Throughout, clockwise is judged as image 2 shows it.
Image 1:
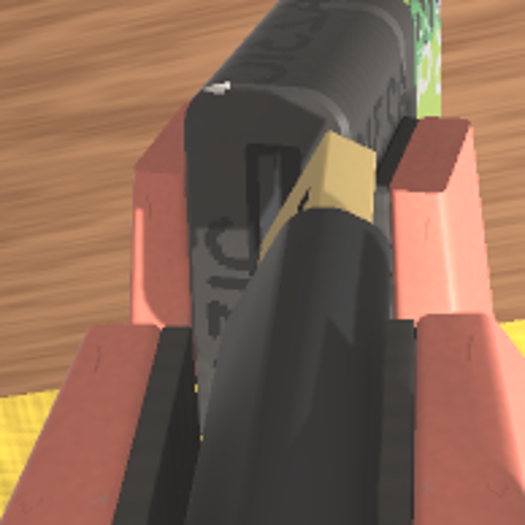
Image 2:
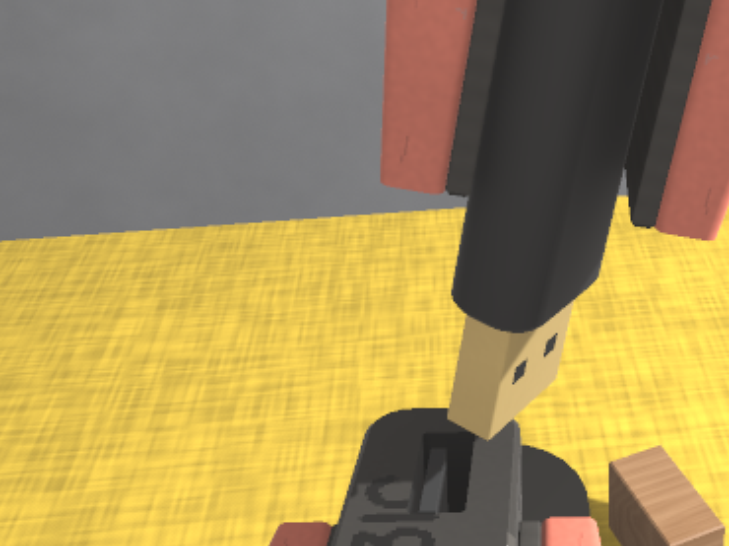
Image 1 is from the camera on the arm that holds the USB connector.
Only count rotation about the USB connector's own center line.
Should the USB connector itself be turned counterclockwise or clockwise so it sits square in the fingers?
Counterclockwise

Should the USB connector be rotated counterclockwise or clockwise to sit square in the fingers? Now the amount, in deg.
Counterclockwise, 30°

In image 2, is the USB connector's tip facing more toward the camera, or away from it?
Away
